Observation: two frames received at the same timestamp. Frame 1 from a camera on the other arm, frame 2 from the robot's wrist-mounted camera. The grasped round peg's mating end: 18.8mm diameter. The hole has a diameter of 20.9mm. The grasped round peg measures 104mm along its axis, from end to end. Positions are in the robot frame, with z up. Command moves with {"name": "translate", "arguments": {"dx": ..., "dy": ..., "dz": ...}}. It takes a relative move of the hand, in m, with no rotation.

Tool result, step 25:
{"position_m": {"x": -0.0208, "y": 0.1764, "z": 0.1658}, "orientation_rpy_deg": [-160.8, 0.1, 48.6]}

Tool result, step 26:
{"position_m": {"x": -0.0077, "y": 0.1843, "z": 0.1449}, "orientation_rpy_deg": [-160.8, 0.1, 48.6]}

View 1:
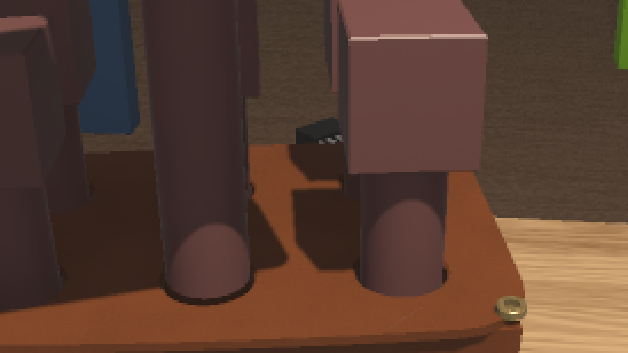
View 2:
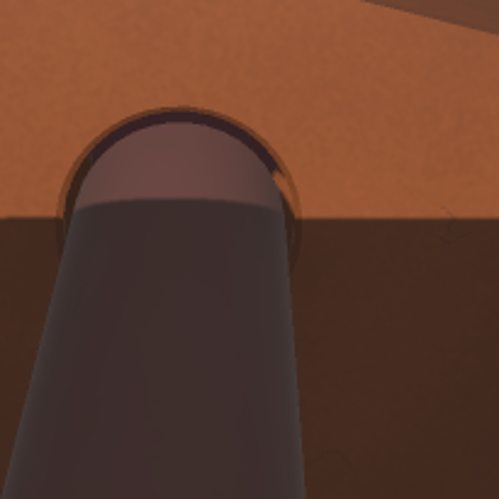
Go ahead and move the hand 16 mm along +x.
{"name": "translate", "arguments": {"dx": 0.0160, "dy": 0.0000, "dz": 0.0000}}

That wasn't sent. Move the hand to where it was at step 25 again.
{"name": "translate", "arguments": {"dx": -0.0131, "dy": -0.0079, "dz": 0.0209}}
